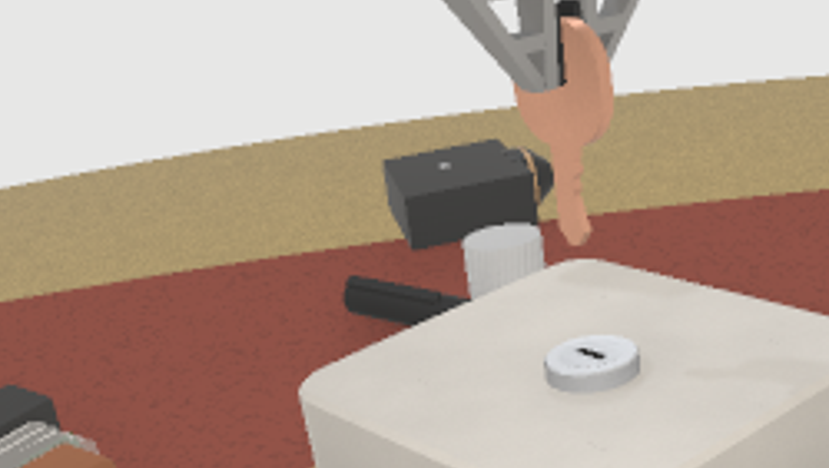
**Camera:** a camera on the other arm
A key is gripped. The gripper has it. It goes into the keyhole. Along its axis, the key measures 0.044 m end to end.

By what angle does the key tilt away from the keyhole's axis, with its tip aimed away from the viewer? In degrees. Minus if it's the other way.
0
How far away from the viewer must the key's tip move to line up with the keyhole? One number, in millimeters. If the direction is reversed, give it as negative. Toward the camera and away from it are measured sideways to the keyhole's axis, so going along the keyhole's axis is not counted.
0.0
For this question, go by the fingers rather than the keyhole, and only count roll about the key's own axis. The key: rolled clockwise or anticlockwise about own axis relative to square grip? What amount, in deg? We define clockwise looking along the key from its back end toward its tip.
Hard to tell from this view: probably between 23° clockwise and 18° anticlockwise. I'd look again from closer, or from another side.
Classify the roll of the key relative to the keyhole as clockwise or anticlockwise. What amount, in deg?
Hard to tell from this view: somewhere between 12° clockwise and 29° anticlockwise. A closer look or another angle would help.
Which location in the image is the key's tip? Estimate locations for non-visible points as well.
(577, 243)
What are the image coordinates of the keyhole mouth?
(591, 353)
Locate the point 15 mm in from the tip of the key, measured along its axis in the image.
(569, 168)
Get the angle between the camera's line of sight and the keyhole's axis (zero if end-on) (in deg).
67
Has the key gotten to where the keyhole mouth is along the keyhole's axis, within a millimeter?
No
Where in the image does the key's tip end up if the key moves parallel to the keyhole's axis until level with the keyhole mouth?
(591, 353)
